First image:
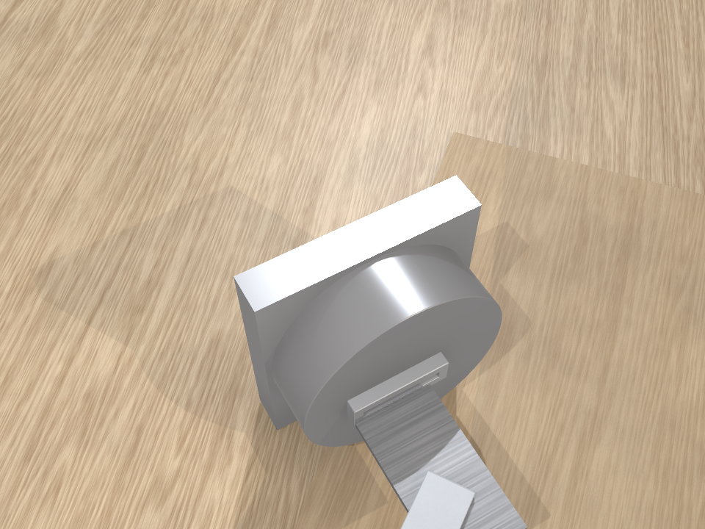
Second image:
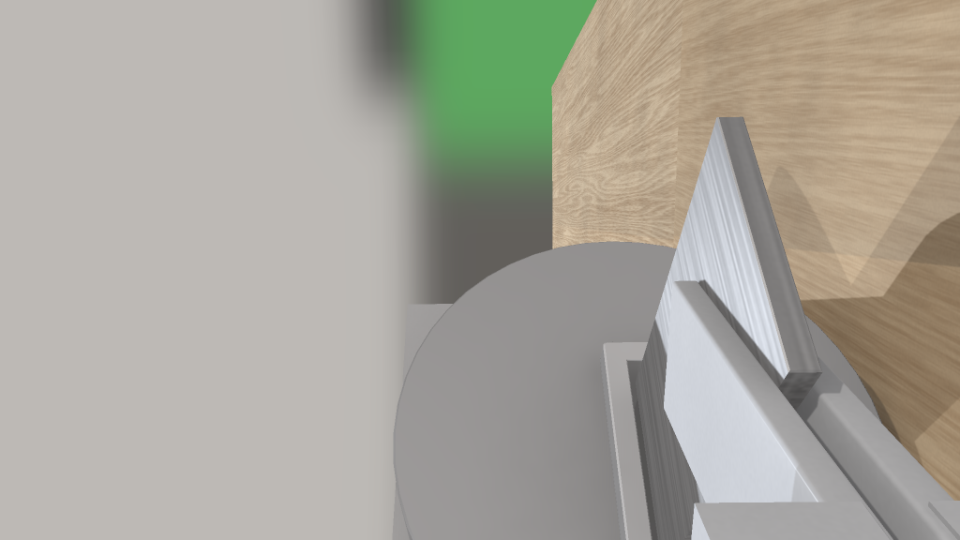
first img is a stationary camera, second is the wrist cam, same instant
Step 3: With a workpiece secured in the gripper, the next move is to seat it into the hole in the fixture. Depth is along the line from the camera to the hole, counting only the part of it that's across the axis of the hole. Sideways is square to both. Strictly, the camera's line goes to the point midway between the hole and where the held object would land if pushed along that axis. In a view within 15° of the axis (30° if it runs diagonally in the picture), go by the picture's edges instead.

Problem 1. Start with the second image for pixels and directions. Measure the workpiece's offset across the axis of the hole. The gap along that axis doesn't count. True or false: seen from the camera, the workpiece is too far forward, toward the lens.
True
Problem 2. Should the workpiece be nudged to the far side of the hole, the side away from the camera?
Yes
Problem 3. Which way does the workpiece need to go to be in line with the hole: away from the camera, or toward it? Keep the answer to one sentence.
It needs to go away from the camera.
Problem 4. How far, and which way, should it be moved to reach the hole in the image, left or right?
2.9 mm left
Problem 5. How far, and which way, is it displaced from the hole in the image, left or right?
2.9 mm right
